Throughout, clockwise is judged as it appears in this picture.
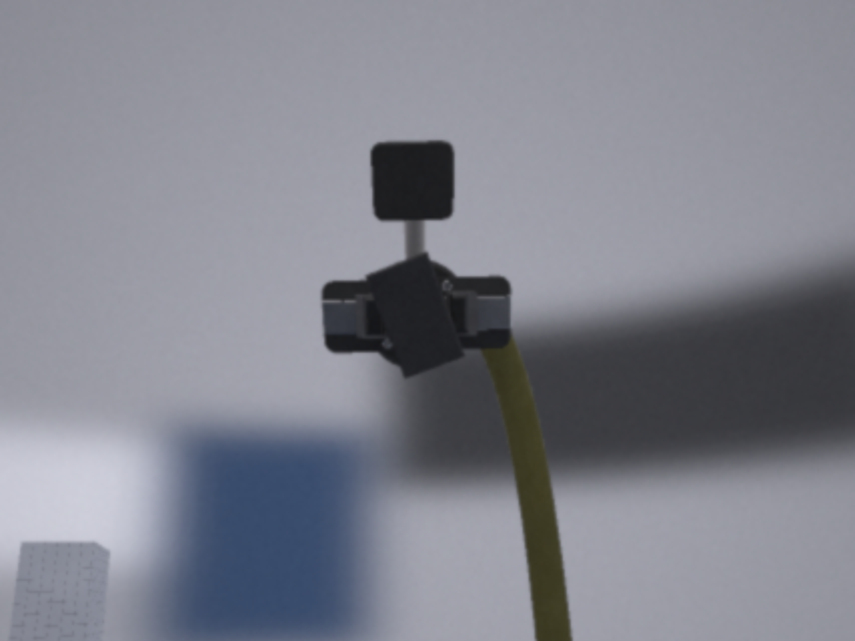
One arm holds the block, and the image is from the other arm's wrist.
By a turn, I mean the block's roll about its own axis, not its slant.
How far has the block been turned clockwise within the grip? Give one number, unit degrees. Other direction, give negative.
-19

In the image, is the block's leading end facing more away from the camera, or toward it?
Toward

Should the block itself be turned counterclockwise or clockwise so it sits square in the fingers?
Clockwise
